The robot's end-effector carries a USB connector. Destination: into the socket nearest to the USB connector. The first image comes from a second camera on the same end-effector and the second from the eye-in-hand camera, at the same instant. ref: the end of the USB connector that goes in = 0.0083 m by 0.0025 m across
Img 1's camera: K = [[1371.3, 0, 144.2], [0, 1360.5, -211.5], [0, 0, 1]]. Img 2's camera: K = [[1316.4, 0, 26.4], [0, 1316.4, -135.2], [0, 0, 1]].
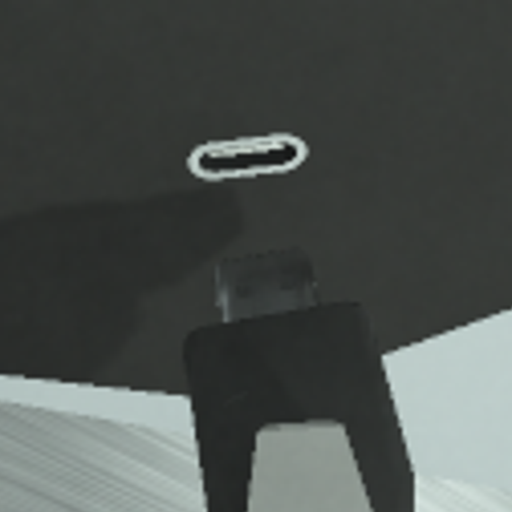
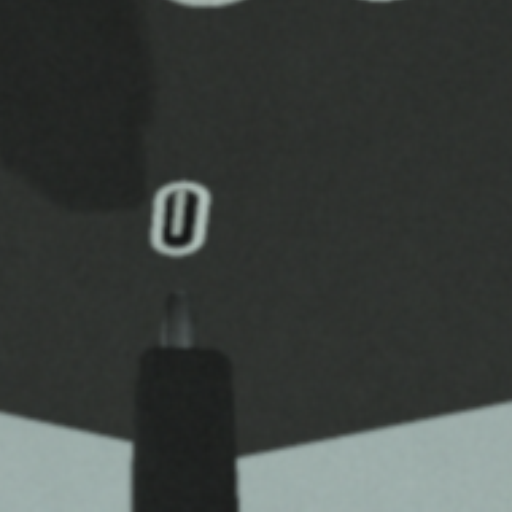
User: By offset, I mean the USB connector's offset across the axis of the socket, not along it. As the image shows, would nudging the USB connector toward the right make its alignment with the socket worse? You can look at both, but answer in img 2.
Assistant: No
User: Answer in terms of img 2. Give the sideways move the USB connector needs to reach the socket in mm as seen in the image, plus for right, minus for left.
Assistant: +1.1 mm
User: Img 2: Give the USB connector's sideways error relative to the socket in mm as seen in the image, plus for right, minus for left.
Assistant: -1.1 mm
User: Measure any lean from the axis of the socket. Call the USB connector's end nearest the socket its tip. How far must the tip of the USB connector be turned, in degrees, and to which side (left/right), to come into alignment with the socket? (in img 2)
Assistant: 4 degrees, left
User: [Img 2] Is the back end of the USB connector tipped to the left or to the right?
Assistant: left
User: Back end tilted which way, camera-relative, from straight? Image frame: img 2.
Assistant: Away from the camera.
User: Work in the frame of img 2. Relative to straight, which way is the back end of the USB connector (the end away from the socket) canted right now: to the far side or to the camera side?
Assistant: Far side
